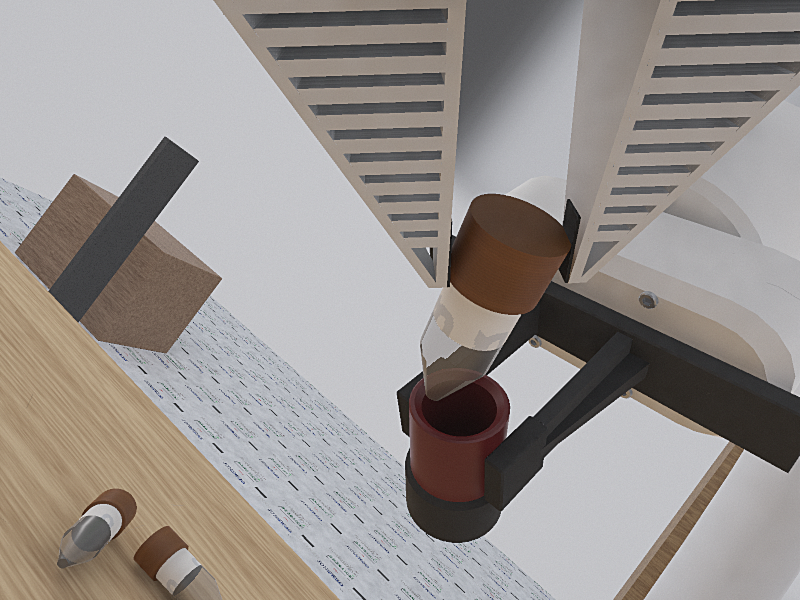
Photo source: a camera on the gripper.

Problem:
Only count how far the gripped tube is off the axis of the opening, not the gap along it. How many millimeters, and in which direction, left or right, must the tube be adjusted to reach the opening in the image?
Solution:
6.3 mm, right
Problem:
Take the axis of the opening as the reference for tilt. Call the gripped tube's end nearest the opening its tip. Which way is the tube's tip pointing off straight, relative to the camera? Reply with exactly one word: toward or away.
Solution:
away
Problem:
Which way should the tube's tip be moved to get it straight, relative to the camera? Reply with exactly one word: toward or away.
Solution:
toward
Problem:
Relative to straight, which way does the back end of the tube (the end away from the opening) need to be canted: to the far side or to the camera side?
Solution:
Far side
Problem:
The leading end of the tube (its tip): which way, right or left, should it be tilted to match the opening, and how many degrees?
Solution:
Right, 18°
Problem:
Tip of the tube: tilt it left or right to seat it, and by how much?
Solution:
Right by 18°
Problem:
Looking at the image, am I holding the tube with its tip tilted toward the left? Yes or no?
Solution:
Yes
